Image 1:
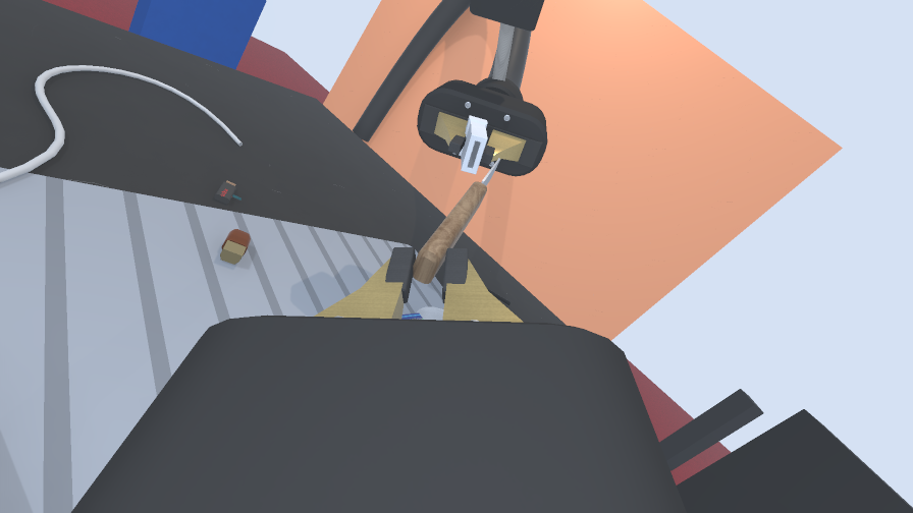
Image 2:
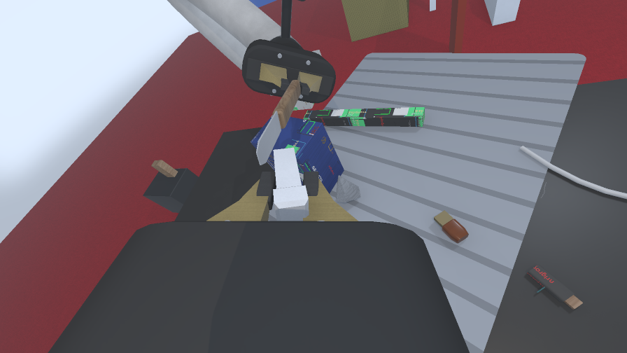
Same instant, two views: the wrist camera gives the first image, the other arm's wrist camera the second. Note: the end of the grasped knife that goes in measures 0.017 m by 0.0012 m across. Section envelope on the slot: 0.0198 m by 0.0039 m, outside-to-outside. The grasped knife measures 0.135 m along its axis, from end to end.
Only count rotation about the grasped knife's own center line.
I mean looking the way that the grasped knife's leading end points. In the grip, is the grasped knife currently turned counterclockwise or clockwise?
clockwise

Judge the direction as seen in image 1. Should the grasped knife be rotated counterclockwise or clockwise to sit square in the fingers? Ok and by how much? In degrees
counterclockwise, 22.1°

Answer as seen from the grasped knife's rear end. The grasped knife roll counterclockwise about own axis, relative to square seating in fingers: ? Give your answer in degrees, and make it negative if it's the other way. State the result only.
-22.1
